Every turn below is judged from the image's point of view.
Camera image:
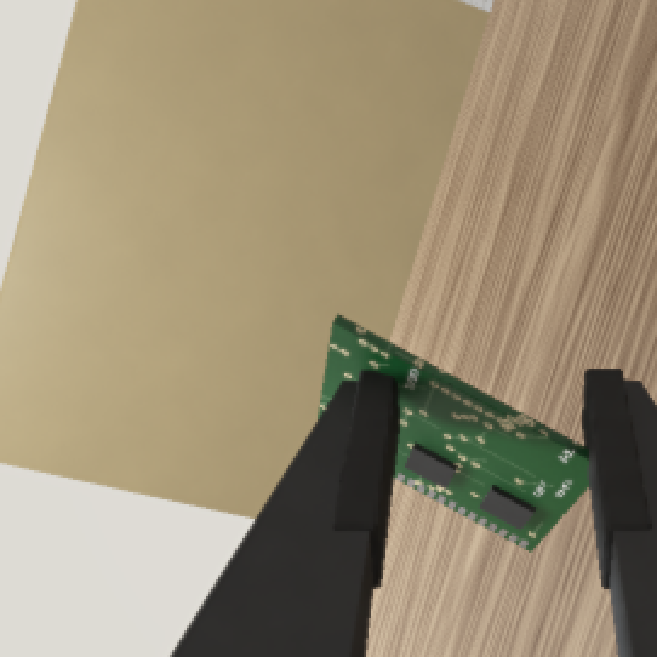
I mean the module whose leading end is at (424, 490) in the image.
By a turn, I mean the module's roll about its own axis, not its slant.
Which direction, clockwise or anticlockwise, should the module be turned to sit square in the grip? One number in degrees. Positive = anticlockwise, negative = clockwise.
26
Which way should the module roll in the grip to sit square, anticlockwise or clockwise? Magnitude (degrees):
26 degrees anticlockwise
